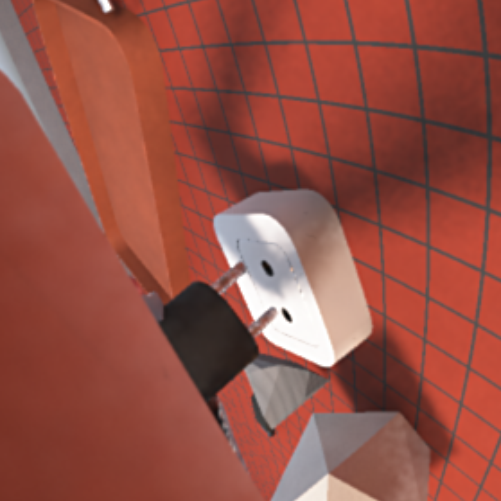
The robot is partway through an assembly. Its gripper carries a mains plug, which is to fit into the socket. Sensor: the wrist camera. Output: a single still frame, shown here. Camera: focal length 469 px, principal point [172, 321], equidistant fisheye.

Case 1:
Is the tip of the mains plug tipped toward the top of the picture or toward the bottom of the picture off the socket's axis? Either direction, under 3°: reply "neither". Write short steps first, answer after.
Tip at [260, 288]
30 mm back along its center line: [193, 346]
If it were straight, that would be at [186, 335]
The difference has a component of 13.0 px toward the bottom of the picture
At about 3.13 px/mm, that's 13.0 / 3.13 = 4.2 mm
Its tail end leans asin(4.2 / 30) = 8° that way, so its tip points toward the top of the picture
=> Up
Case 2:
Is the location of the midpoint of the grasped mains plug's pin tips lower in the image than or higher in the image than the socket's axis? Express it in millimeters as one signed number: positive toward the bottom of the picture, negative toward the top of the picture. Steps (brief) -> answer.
Tip at [260, 288], socket at [277, 292]
Gap along the axis ≈ 6.2 mm
Pushed straight in, it lands at [274, 279]
Its miss has a component of 12.7 px toward the top of the picture
Scale that way ≈ 2.91 px/mm
Offset = 12.7 / 2.91 = 4.4 mm
=> -4.4
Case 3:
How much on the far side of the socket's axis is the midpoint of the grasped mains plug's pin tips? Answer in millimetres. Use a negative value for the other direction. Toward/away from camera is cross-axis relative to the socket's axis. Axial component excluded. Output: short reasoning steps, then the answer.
Tip at [260, 288], socket at [277, 292]
Gap along the axis ≈ 6.2 mm
Pushed straight in, it lands at [274, 279]
Its miss has a component of 4.7 px to the near side
Scale that way ≈ 1.2 px/mm
Offset = 4.7 / 1.2 = 3.9 mm
=> -3.9
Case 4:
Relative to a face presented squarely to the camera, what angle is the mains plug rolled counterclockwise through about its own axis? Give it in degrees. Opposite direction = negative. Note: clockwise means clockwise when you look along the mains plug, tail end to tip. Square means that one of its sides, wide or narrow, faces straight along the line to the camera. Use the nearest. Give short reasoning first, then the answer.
Across its tip, its midline runs from [240, 260] to [279, 314]
Square to the camera, that would run from [237, 262] to [282, 314]
So it's rolled about 16° clockwise
=> -16
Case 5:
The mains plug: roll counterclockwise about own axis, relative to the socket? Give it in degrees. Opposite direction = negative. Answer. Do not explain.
11
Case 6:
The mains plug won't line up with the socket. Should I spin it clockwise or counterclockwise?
Spin it 11° clockwise.
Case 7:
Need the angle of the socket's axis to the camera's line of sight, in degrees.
66
